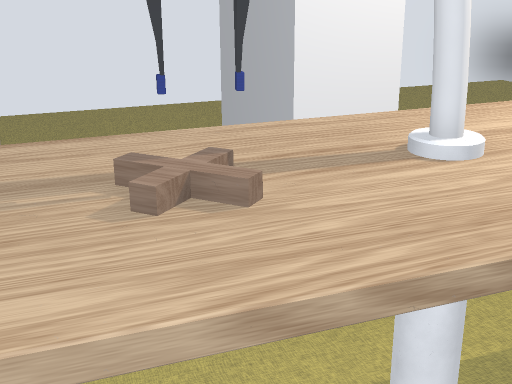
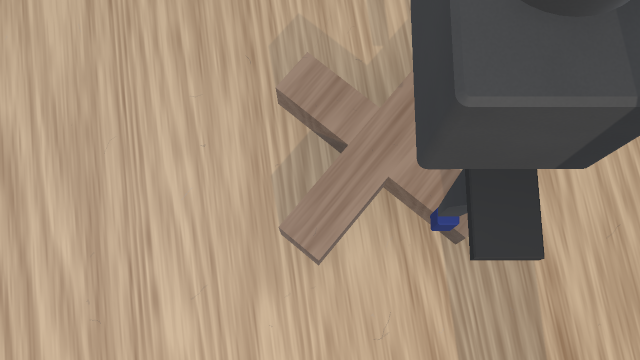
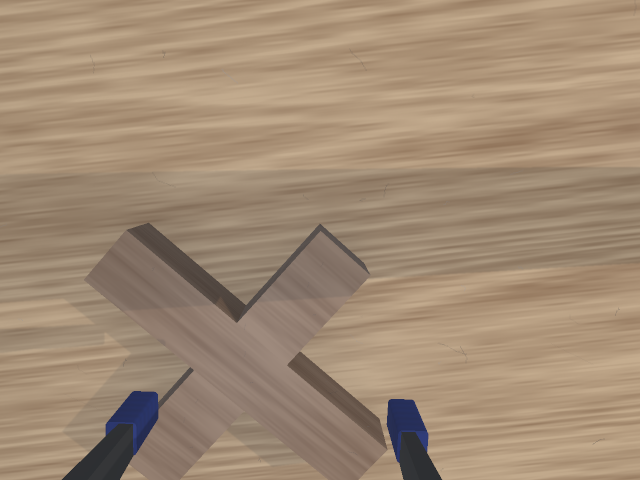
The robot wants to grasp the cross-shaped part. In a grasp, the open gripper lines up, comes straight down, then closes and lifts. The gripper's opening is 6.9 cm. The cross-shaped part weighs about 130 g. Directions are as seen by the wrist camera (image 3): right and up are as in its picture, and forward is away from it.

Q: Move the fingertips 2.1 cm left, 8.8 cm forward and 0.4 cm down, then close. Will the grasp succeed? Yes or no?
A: Yes

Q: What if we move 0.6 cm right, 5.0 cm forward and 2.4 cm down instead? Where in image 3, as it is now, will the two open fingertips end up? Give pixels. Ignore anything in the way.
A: [214, 421] and [383, 426]

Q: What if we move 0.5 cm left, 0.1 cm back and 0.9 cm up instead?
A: [140, 377] and [370, 384]

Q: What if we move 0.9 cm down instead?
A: [158, 437] and [387, 443]

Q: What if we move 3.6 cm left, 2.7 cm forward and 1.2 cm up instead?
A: [86, 345] and [278, 351]

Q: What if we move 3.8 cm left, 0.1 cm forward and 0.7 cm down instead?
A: [33, 429] and [261, 436]

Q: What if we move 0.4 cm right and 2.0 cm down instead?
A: [170, 473] and [398, 479]

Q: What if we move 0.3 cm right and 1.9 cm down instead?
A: [167, 468] and [395, 474]
